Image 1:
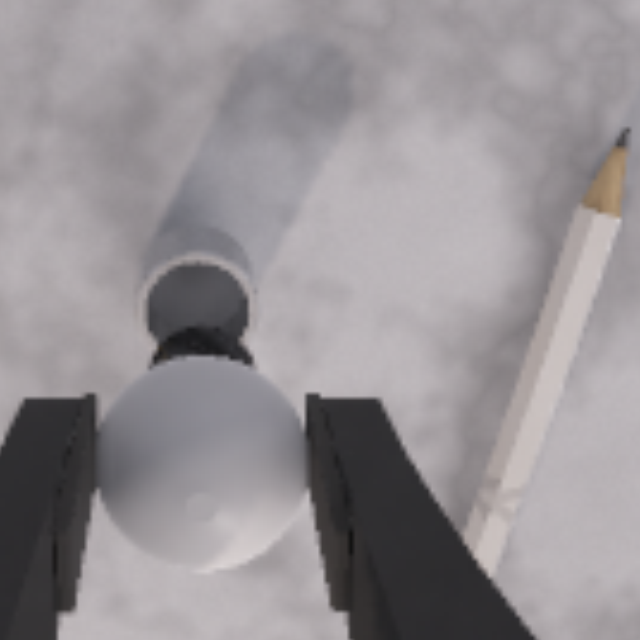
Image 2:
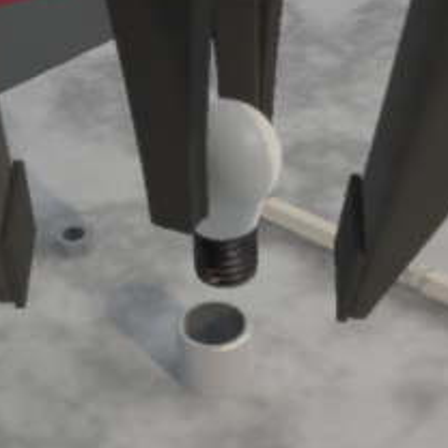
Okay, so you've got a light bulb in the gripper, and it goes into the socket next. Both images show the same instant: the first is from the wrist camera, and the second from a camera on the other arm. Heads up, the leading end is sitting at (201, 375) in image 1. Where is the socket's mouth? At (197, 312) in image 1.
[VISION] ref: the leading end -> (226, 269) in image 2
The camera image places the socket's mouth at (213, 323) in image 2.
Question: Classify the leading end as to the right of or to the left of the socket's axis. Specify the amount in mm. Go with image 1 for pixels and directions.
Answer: right, 0.1 mm
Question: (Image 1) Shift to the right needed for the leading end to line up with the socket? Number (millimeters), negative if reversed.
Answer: -0.1
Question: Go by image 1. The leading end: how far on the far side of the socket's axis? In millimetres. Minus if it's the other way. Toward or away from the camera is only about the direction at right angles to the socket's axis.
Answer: +3.4
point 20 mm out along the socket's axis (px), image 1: (199, 357)
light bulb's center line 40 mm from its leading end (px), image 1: (202, 506)
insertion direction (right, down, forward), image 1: [-0.09, -0.27, 0.96]
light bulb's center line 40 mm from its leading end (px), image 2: (220, 110)
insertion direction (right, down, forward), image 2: [0.06, 0.75, 0.66]
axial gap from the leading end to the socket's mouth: 17.0 mm
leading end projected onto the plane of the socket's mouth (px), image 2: (227, 326)
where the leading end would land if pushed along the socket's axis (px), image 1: (199, 335)
